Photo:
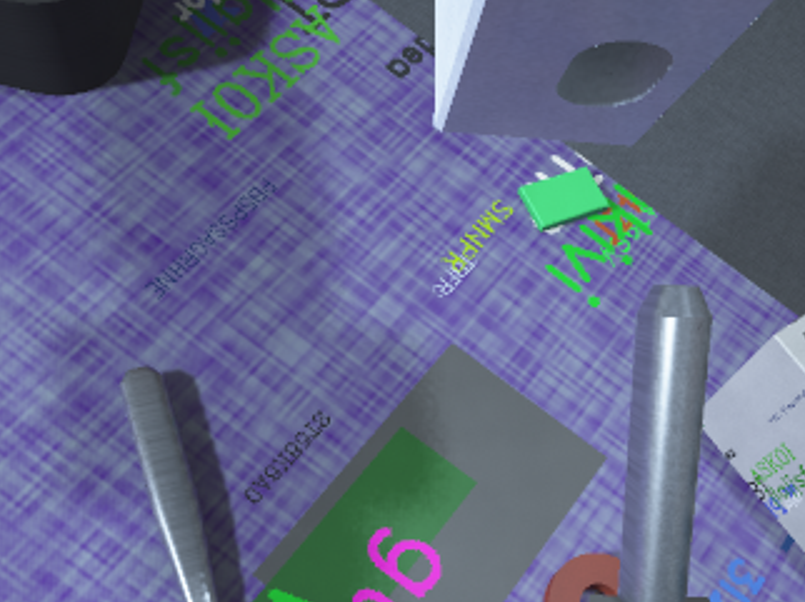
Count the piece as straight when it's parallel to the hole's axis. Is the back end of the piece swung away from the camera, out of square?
Yes

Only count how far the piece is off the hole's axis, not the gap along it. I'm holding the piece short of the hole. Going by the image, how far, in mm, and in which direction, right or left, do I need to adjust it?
8 mm, left

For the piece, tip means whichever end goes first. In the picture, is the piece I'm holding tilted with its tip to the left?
No

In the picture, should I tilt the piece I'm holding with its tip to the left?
Yes

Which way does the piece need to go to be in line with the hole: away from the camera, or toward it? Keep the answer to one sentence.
It needs to go toward the camera.

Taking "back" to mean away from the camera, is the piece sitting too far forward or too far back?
too far back
